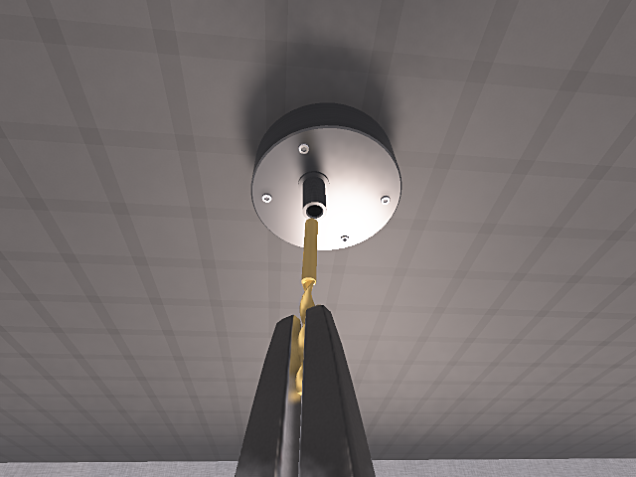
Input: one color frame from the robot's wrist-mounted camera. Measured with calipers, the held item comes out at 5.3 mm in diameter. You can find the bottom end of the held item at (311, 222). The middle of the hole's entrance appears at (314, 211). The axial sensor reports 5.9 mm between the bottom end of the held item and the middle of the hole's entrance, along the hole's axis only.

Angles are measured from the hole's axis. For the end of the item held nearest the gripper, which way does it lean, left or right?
left
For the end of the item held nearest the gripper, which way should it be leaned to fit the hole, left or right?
right
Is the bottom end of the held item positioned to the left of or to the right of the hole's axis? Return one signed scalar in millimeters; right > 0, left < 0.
-1
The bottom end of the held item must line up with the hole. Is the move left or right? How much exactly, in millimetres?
1 mm right
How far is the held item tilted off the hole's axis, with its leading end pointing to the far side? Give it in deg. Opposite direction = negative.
-2
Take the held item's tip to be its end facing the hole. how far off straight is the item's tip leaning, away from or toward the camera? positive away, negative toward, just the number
-2°
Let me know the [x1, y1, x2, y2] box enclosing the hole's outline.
[307, 205, 322, 217]
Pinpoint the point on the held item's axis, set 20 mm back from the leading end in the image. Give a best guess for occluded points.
(309, 258)
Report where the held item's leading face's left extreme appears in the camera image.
(306, 222)
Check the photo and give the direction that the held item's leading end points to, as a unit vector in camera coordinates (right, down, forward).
[0.02, -0.75, 0.66]
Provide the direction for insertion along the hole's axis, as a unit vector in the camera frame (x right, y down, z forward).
[-0.03, -0.72, 0.69]
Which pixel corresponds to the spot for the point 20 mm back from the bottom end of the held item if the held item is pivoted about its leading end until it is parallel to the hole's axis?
(312, 256)
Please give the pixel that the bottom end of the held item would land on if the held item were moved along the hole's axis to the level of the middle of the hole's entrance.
(311, 213)
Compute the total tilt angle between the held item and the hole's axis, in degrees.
4
